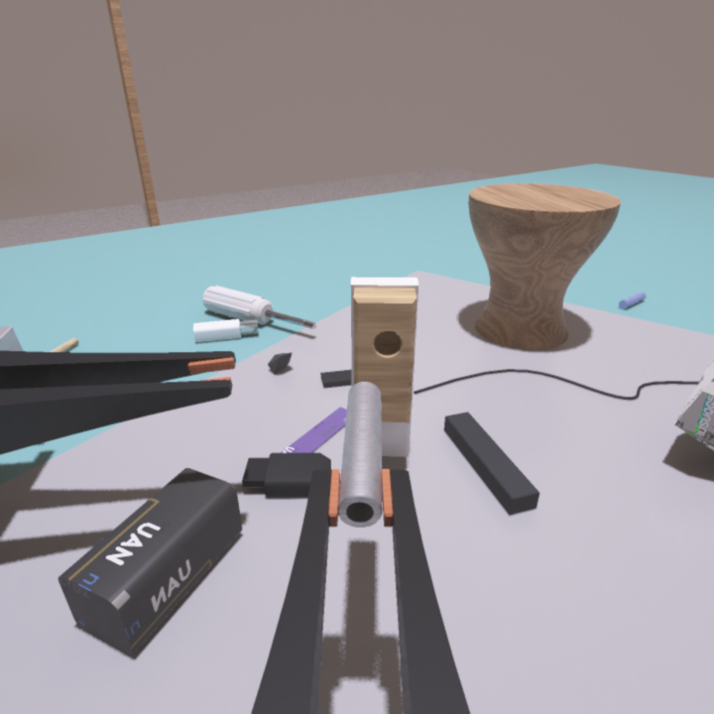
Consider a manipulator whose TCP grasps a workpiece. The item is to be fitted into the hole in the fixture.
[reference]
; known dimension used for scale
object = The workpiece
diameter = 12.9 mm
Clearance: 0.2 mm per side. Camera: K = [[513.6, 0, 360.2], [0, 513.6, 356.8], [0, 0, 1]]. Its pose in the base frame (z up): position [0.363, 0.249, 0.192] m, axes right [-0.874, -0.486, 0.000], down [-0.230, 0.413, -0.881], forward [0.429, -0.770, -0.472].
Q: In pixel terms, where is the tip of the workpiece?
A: (364, 395)
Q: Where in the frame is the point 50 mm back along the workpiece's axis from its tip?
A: (361, 483)
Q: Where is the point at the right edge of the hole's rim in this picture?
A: (401, 343)
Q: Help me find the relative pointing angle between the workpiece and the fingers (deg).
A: 2°
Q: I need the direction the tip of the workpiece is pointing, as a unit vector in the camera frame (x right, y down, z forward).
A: [0.03, -0.47, 0.88]
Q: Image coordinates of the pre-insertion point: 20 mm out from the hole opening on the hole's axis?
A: (388, 364)
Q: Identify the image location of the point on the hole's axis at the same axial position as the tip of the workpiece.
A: (390, 401)
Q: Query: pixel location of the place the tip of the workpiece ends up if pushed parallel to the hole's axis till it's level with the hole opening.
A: (366, 339)
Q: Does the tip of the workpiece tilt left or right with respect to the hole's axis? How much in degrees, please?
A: 0°
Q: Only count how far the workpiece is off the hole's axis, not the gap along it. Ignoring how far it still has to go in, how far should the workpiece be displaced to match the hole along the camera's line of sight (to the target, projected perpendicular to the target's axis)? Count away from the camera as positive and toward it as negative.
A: +2.8 mm
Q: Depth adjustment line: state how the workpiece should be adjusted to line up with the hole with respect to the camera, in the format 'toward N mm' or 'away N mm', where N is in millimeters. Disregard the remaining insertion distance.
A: away 2.8 mm
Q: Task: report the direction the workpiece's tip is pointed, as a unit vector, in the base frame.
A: [0.46, -0.89, 0.00]
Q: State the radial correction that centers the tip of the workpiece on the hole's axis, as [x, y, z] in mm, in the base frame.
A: [-9.2, -4.8, -2.5]
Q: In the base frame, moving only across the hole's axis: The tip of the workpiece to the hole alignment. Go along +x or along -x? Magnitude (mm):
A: -x, 9.2 mm
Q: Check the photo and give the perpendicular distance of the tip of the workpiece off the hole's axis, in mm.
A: 10.7 mm
